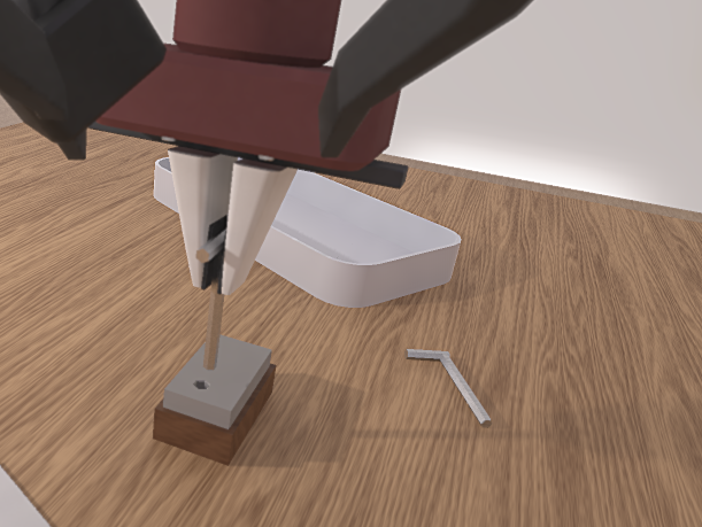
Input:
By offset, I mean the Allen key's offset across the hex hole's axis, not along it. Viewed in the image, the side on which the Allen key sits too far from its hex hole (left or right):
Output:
Right

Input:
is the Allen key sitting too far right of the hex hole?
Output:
yes
